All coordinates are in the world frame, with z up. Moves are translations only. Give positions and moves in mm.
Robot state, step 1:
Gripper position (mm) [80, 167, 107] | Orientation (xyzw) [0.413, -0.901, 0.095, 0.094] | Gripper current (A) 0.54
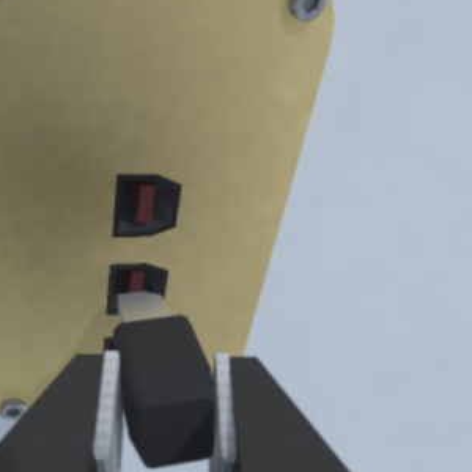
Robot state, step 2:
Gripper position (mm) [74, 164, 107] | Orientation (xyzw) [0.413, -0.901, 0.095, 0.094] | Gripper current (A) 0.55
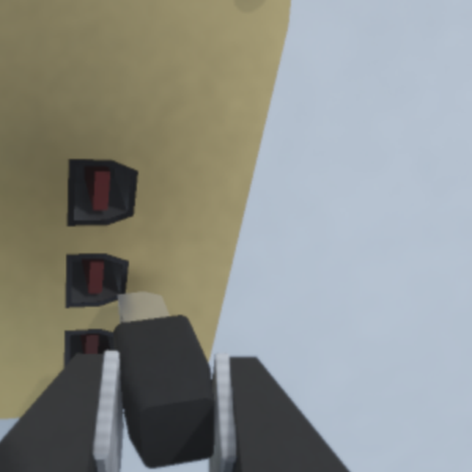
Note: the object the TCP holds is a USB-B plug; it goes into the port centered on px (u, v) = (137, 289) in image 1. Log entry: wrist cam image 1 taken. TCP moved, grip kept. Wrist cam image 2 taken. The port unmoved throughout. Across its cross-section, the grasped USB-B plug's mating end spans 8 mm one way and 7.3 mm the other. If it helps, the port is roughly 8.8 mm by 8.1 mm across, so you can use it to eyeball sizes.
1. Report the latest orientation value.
[0.413, -0.901, 0.095, 0.094]
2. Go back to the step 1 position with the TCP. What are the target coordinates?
[80, 167, 107]
